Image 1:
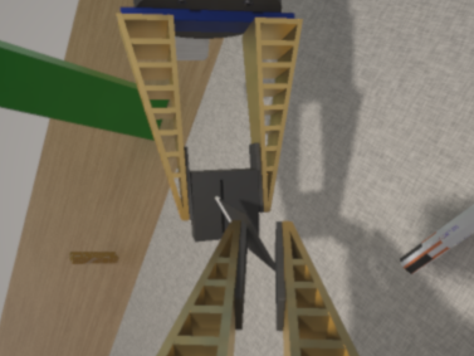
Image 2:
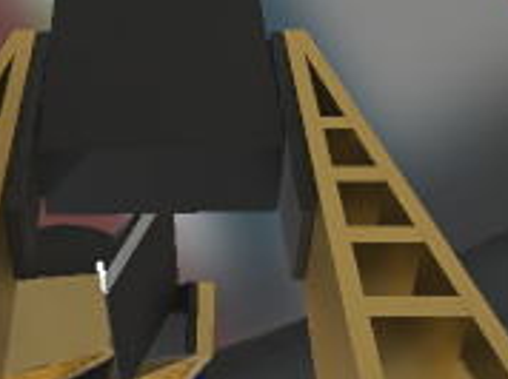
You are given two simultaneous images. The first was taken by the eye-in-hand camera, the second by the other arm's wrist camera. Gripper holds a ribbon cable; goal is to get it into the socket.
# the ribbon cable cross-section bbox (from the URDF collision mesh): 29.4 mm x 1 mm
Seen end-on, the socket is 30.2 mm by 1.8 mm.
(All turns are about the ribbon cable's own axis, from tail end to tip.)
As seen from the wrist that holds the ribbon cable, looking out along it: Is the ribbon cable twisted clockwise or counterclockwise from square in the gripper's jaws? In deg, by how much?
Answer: 31° counterclockwise
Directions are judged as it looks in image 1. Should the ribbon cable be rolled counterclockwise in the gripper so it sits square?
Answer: no
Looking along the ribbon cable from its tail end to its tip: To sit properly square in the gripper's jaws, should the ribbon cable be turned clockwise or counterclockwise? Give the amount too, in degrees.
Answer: 31° clockwise
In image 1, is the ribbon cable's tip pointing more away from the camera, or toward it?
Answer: away
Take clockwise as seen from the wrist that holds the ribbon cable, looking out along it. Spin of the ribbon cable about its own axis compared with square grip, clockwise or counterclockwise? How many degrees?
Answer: 31° counterclockwise
